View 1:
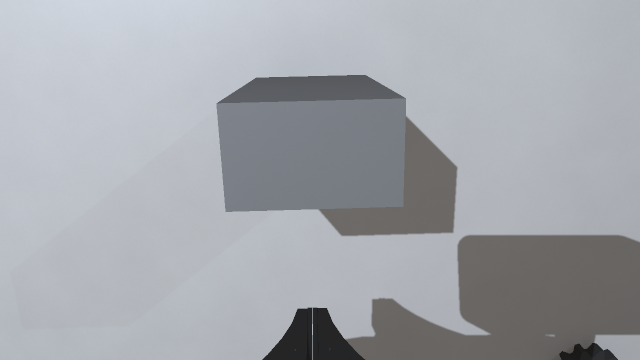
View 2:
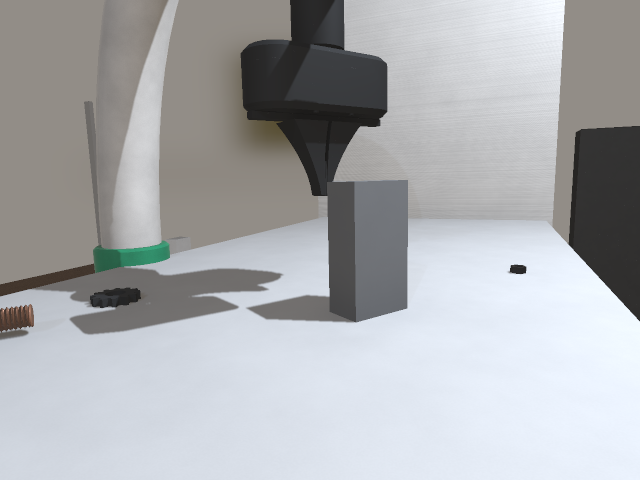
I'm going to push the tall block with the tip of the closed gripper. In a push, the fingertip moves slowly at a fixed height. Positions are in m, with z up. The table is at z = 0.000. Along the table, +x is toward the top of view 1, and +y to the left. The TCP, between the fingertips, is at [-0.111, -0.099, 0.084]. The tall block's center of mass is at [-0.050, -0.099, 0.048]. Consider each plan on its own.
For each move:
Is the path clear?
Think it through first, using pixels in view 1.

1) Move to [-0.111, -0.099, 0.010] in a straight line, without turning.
Path of the gripper's tip: [312, 325] to [311, 237]
Height above the table: 0.084 m to 0.010 m
Nothing is in the way.
Answer: Yes

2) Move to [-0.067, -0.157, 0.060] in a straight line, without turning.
Path of the gripper's tip: [312, 325] to [472, 179]
Height above the table: 0.084 m to 0.060 m
Nothing is in the way.
Answer: Yes

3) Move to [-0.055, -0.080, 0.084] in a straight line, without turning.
Path of the gripper's tip: [312, 325] to [247, 163]
Height above the table: 0.084 m to 0.084 m
After 0.040 m, a finger hits the tall block at [236, 210].
Answer: No

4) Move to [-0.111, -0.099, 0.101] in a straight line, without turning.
Path of the gripper's tip: [312, 325] to [312, 356]
Height above the table: 0.084 m to 0.101 m
Nothing is in the way.
Answer: Yes
